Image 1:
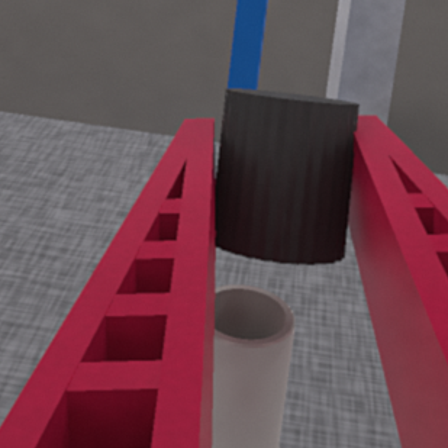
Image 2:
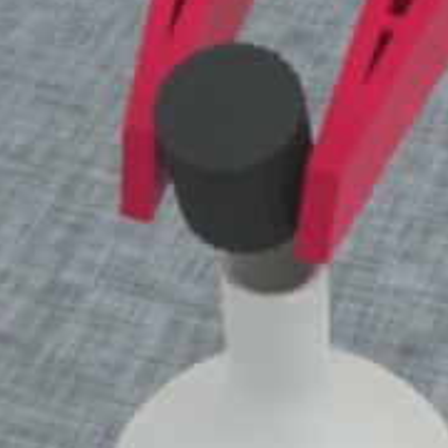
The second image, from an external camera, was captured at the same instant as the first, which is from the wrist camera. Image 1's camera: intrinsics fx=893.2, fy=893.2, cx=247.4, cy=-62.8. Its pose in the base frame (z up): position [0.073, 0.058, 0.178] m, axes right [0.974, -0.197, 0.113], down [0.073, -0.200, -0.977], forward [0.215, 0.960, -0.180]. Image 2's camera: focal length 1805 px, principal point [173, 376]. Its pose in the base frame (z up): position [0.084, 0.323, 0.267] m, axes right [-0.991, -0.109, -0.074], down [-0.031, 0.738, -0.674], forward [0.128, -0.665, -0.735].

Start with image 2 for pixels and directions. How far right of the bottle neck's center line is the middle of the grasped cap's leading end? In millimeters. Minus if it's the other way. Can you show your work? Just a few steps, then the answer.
Bottom at [249, 192], bottle neck at [273, 262]
Gap along the axis ≈ 10.3 mm
Pushed straight on, it lands at [253, 253]
Its miss has a component of 20.0 px left
Scale that way ≈ 7.95 px/mm
Offset = 20.0 / 7.95 = 2.5 mm
Answer: -2.5
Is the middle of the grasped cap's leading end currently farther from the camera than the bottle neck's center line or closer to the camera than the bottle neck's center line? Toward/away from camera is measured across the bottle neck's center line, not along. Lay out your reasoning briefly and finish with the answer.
Image 2: bottom at [249, 192], bottle neck at [273, 262]
Image 1: bottom at [276, 247], bottle neck at [244, 313]
Let g be the gap along the axis, d the offset away from image 2's camera, and s the offset to the right in image 2
s ≈ -2.5 mm
In image 2 it looks 8.7 mm out along the axis: 0.72 g + 0.69 d + 0.01 s = 8.7
In image 1 it looks 8.2 mm out along the axis: 0.84 g - 0.51 d - 0.2 s = 8.2
Solving: g = 10.3 mm, d = 1.9 mm
Answer: Farther
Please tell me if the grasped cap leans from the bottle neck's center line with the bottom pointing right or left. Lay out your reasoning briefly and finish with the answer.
Bottom at [249, 192]
10 mm back along its center line: [238, 148]
If it were straight, that would be at [245, 129]
The difference has a component of 8.2 px left
At about 8.51 px/mm, that's 8.2 / 8.51 = 1.0 mm
Its top leans asin(1.0 / 10) = 6° that way, so its bottom points right
Answer: Right
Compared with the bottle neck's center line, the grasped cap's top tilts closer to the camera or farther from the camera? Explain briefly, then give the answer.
If it were straight, the grasped cap would be seen about 48° from end-on
It's seen about 32° from end-on
Its top leans 48 - 32 = 16° closer to the camera, so its bottom points farther from the camera
Answer: Closer
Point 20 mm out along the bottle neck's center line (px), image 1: [262, 170]
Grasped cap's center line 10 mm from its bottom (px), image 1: [284, 167]
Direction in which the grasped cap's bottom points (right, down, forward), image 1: [-0.11, 0.99, -0.13]
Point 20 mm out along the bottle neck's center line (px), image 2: [268, 140]
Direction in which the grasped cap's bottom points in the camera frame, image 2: [0.17, 0.43, 0.89]
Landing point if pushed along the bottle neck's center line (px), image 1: [267, 320]
